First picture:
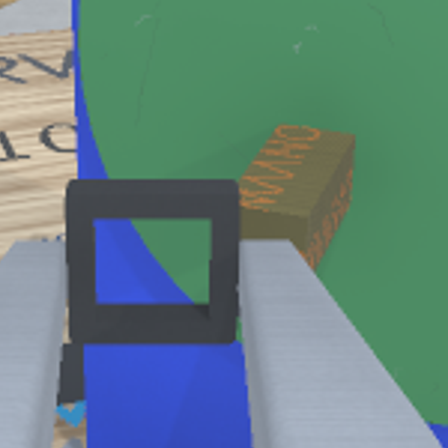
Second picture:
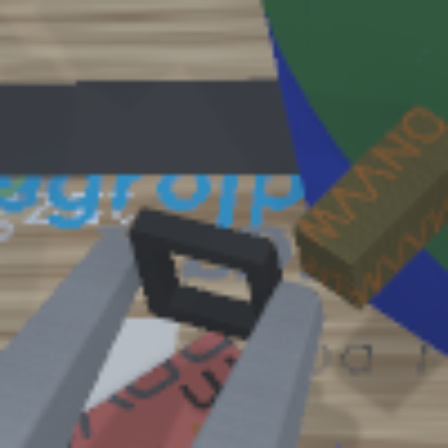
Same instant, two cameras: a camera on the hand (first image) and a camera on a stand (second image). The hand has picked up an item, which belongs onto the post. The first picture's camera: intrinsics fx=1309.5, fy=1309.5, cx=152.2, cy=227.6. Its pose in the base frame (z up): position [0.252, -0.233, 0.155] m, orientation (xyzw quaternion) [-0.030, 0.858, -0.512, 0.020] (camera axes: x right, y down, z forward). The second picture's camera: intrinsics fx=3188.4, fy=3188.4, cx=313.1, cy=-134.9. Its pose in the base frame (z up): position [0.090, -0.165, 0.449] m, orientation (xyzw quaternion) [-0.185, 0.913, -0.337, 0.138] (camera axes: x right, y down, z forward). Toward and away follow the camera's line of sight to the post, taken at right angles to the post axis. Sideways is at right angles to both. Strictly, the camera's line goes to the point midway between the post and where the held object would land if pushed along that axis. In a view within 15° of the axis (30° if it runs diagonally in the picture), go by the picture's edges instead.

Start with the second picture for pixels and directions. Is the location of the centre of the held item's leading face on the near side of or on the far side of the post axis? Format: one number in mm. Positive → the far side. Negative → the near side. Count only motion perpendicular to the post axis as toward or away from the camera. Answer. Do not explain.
4

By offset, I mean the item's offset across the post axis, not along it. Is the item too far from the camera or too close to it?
Too far from the camera, by 4 mm.

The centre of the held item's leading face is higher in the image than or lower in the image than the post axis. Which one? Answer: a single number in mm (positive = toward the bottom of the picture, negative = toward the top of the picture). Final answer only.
-11

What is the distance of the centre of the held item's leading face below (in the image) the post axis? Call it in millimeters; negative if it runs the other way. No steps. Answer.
-11

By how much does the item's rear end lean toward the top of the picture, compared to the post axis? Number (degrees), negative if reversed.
-17

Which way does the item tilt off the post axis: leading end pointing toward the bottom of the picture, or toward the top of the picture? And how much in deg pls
17° up

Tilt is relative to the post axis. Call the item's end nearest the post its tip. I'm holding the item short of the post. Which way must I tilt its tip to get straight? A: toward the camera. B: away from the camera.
A

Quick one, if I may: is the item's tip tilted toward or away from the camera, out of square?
Away
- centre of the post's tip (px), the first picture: (263, 248)
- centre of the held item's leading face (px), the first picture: (152, 254)
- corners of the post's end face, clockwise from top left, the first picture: (222, 203), (307, 217), (303, 294), (220, 278)
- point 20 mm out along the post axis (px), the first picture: (215, 325)
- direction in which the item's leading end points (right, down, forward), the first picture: [0.00, -0.46, 0.89]
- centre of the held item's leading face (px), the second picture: (217, 265)
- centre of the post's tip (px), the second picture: (326, 268)
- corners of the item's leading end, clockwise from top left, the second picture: (139, 204), (275, 239), (294, 326), (161, 291)
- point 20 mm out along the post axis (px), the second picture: (232, 361)
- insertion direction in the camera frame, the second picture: [0.67, -0.61, 0.43]
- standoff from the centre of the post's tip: 10 mm
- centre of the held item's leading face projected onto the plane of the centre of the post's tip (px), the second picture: (265, 219)
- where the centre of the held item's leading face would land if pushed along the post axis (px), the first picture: (179, 218)

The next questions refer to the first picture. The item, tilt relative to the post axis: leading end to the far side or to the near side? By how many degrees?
11° to the far side
